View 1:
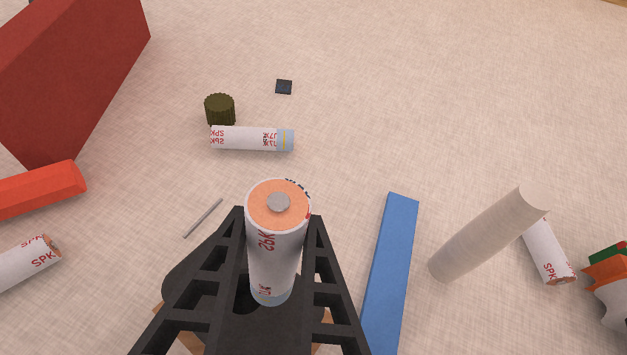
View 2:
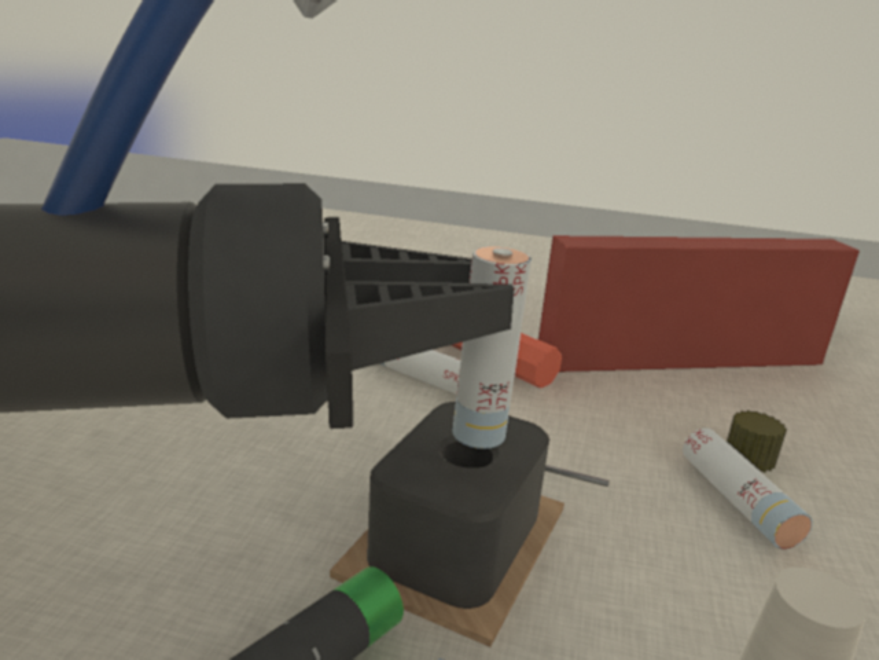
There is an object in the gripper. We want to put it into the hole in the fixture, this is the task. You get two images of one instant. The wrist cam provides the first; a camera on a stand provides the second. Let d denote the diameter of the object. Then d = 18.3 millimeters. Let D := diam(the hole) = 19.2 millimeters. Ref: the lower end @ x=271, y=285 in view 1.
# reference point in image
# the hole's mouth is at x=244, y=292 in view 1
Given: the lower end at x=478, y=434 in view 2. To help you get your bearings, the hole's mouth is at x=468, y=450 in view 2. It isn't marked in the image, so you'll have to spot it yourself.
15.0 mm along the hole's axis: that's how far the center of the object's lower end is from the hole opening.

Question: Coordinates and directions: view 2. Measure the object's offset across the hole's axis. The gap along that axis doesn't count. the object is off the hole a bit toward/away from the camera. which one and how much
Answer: toward, 12.3 mm
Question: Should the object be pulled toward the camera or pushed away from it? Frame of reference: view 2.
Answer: pushed
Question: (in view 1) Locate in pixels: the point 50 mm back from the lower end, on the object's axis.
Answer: x=276, y=229
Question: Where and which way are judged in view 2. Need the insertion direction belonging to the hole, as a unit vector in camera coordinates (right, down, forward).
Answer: [-0.07, 0.91, 0.41]
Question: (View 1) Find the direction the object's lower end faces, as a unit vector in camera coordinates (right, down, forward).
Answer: [-0.12, 0.61, 0.78]
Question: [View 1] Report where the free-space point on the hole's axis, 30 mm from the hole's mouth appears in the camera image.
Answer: x=240, y=269
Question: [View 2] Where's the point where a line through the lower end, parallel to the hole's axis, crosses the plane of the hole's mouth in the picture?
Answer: x=474, y=470
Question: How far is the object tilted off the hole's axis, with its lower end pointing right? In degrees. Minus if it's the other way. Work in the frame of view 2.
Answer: -1
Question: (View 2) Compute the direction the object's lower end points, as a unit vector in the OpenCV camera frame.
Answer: [-0.08, 0.91, 0.41]
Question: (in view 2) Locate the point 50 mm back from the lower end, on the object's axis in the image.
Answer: x=496, y=299
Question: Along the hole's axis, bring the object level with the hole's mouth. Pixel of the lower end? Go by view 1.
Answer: x=270, y=295
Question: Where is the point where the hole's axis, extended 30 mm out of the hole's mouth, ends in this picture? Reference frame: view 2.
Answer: x=475, y=378
